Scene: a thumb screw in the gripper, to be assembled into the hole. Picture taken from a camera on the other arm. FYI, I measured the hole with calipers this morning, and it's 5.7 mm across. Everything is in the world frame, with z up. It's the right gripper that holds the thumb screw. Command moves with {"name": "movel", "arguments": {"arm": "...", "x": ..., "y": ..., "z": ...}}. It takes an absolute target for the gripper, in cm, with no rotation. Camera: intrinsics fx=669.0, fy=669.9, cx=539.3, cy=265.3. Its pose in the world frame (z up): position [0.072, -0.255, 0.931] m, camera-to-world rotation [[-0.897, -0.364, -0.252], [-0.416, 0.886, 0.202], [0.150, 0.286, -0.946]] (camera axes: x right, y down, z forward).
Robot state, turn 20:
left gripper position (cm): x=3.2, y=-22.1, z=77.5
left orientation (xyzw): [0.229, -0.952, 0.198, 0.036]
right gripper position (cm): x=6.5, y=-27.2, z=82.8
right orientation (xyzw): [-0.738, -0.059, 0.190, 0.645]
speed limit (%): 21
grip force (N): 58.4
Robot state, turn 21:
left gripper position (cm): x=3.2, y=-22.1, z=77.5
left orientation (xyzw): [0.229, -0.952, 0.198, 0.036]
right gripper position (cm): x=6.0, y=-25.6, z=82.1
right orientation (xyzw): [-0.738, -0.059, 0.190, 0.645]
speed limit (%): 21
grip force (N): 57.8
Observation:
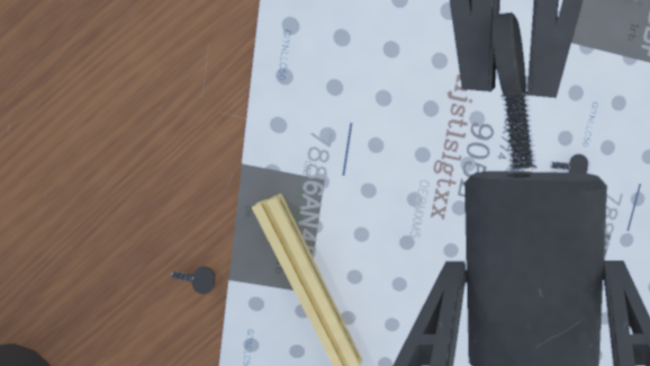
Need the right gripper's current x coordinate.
6.0
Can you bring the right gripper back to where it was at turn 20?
{"name": "movel", "arguments": {"arm": "right", "x": 6.5, "y": -27.2, "z": 82.8}}
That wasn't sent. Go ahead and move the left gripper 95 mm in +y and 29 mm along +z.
{"name": "movel", "arguments": {"arm": "left", "x": 3.2, "y": -12.6, "z": 80.4}}
